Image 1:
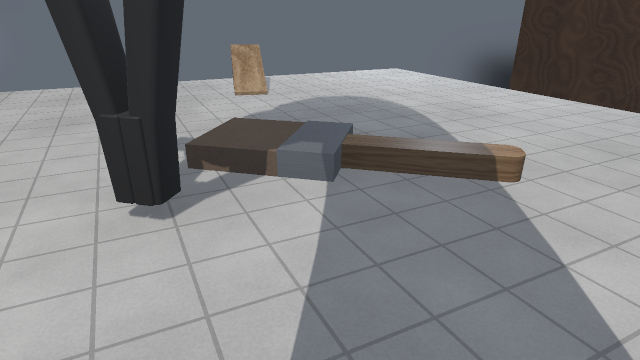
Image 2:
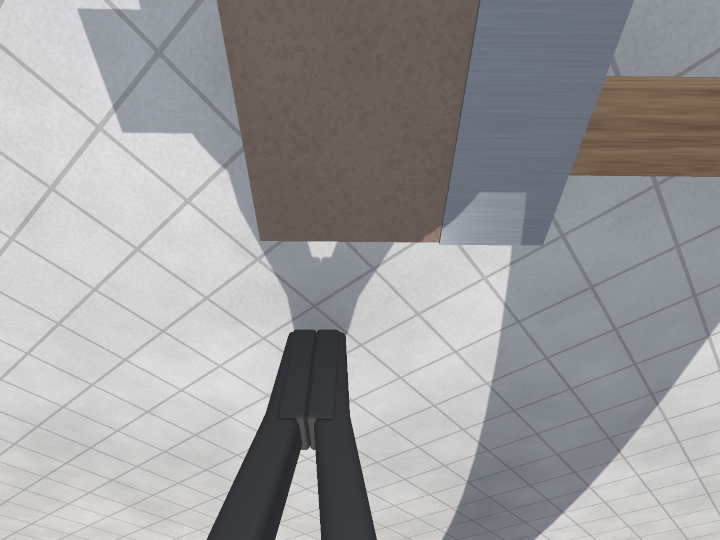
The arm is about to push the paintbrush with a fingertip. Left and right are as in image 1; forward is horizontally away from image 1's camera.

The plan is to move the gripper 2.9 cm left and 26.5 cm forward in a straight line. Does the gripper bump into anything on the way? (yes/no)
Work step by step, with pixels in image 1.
Path of the gripper's tip: (149, 194) to (226, 81)
Height above the table: 0.7 cm to 0.7 cm
After 3.9 cm, a finger hits the paintbrush at (186, 152).
Answer: yes
